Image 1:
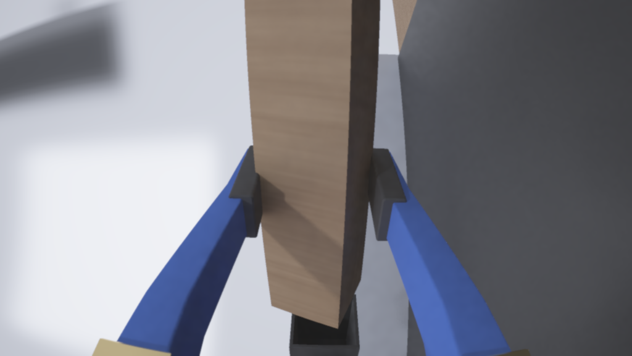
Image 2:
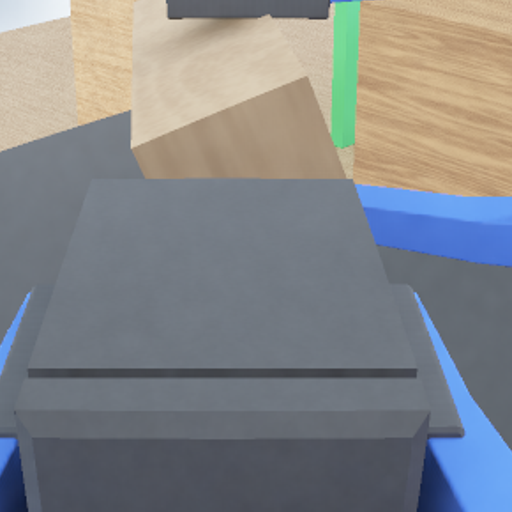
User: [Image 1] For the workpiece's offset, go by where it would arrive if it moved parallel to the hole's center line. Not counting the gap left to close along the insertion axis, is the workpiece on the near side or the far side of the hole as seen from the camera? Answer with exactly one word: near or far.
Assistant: near

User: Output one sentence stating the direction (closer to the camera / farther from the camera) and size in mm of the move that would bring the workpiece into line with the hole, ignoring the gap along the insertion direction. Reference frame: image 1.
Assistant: Move it 5.7 mm farther from the camera.

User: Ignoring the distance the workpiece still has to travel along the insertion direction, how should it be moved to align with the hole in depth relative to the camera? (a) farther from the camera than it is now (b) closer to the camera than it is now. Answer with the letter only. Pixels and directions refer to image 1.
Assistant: a

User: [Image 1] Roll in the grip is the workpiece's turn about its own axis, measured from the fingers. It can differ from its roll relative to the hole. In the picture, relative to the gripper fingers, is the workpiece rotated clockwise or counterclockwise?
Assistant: It's rotated clockwise.

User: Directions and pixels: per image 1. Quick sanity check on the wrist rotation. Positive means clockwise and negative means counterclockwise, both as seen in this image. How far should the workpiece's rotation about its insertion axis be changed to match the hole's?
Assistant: -22°

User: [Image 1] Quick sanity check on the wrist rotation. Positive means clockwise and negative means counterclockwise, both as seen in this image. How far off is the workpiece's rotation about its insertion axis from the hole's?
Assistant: 22°

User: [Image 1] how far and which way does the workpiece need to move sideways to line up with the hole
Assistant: 4.2 mm right

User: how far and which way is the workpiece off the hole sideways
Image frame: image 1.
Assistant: 4.2 mm left

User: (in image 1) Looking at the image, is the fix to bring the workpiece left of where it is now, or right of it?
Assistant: The fix is to bring it right.

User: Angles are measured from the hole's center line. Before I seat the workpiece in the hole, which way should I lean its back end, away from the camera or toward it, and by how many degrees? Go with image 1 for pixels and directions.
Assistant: Toward the camera, by 5 degrees.

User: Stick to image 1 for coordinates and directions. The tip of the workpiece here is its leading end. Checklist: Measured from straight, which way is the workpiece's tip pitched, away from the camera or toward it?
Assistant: The tip is pitched 5° toward the camera.

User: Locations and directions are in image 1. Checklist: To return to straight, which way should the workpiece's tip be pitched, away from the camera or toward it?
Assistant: The tip should be pitched 5° away from the camera.
